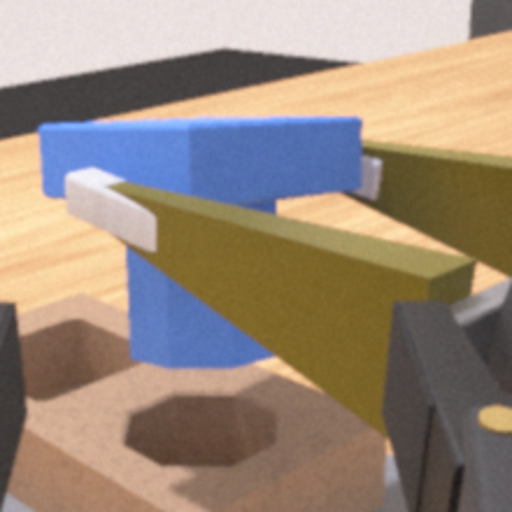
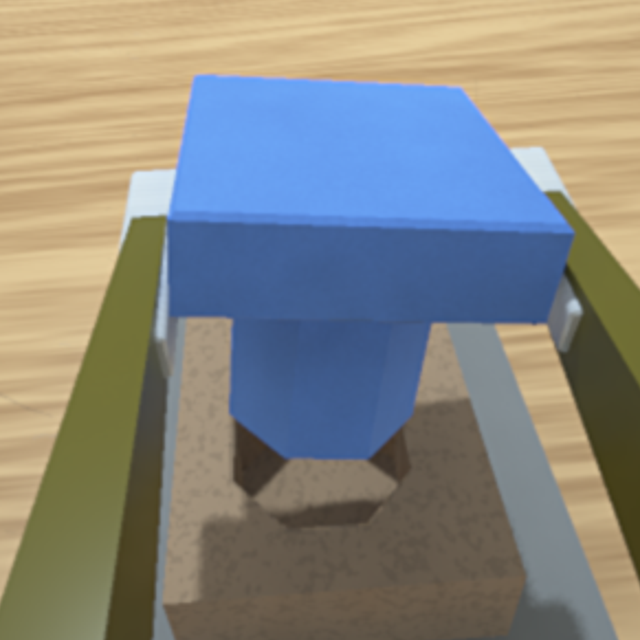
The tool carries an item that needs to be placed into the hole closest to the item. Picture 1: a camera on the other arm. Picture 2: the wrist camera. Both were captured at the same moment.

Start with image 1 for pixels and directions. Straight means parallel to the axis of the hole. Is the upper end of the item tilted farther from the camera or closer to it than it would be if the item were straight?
farther

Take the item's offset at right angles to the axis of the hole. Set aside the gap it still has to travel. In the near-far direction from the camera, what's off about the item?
It's too near the camera.

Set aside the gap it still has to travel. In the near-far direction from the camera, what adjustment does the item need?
Move it farther from the camera.

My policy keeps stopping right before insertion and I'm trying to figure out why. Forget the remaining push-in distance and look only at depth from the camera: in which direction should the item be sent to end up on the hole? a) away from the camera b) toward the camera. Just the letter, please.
a

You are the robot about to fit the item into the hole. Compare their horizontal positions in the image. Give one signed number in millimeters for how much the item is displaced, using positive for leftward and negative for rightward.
-2.1 mm

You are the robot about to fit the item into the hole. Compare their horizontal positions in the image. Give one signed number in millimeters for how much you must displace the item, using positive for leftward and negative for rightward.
+2.1 mm
